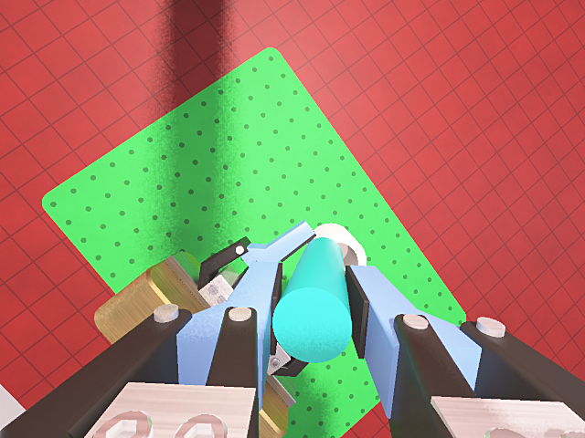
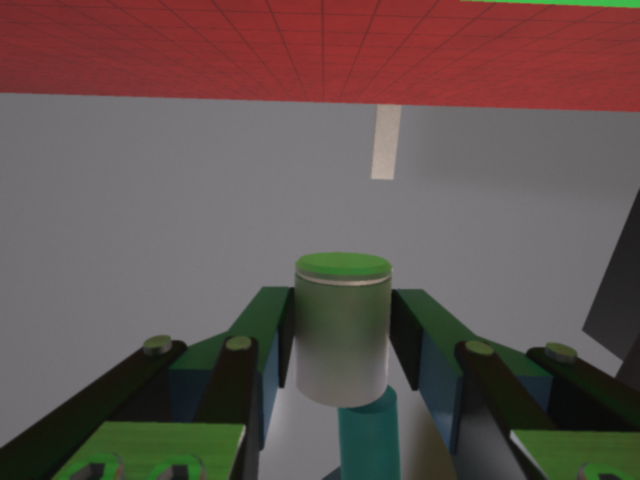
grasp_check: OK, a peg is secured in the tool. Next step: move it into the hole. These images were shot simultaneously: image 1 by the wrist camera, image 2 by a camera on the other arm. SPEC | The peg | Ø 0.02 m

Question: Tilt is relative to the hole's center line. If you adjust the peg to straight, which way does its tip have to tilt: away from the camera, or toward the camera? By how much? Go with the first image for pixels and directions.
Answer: Toward the camera, 2.9 degrees
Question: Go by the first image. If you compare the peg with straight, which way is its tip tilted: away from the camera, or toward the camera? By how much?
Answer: Away from the camera, 2.9 degrees
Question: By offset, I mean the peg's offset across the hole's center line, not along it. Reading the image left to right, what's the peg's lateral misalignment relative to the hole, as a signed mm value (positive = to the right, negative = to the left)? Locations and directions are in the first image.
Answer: -6 mm
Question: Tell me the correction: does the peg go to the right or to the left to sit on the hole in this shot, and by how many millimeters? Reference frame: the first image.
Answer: To the right, 6 millimeters
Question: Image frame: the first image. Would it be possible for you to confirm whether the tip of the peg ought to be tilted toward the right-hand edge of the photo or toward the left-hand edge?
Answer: It ought to be tilted toward the left-hand edge.
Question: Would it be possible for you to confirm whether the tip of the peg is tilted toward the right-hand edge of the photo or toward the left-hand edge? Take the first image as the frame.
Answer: It is tilted toward the right-hand edge.
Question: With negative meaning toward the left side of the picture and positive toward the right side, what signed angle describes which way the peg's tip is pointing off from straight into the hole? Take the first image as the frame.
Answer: +5.4°
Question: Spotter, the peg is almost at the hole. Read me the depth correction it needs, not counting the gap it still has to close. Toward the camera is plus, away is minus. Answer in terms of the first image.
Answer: -7 mm
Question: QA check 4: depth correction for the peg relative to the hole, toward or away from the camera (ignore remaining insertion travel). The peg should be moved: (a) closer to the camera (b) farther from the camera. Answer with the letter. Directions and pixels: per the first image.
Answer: b
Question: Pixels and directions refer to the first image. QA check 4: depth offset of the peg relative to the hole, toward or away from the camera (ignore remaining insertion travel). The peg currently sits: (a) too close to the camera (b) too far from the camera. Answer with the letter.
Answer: a
